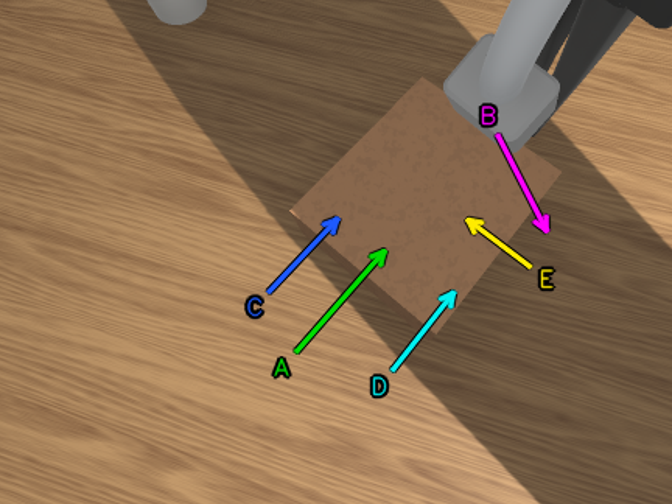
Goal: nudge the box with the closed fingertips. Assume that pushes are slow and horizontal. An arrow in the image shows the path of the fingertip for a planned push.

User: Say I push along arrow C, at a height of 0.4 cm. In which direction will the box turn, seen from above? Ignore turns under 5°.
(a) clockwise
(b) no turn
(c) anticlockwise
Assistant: a
